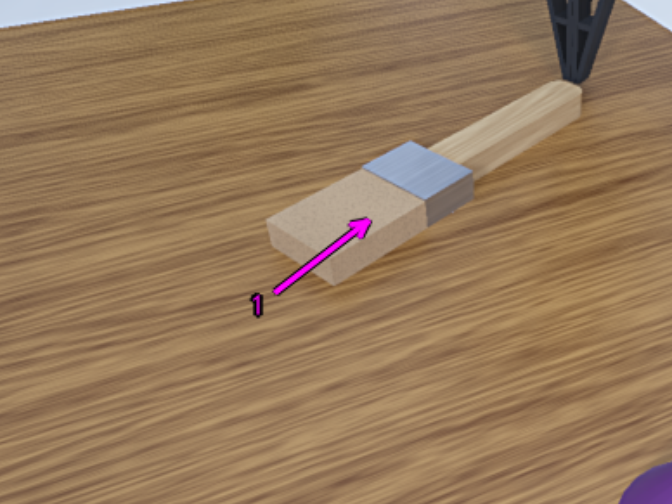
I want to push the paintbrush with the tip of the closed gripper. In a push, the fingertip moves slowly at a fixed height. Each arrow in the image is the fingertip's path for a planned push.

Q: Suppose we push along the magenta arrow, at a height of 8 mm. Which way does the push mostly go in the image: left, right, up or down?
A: right

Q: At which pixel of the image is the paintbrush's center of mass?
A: [437, 172]

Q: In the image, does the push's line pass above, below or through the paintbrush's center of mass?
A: Through it

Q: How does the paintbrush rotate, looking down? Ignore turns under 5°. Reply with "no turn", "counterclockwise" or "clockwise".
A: no turn
